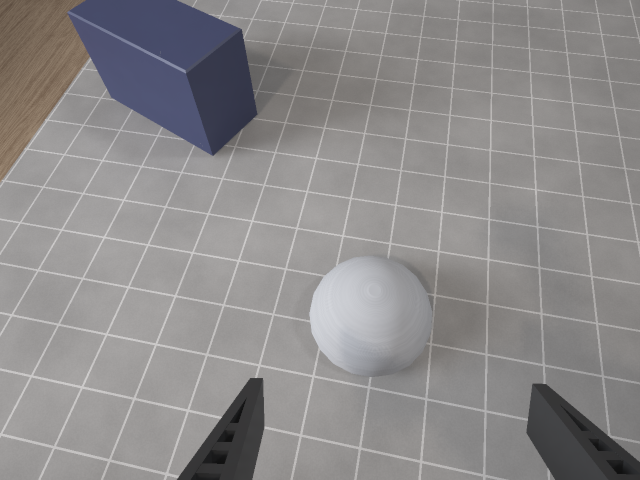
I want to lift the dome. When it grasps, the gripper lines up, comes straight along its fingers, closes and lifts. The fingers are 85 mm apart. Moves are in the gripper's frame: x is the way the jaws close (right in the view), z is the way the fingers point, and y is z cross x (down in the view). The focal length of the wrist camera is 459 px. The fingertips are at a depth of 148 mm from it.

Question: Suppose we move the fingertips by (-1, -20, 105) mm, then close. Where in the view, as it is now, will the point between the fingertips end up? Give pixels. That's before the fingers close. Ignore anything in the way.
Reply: (369, 256)

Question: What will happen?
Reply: It slips out as the fingers close.

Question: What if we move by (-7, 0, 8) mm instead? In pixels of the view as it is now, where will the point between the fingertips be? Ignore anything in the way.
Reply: (373, 390)
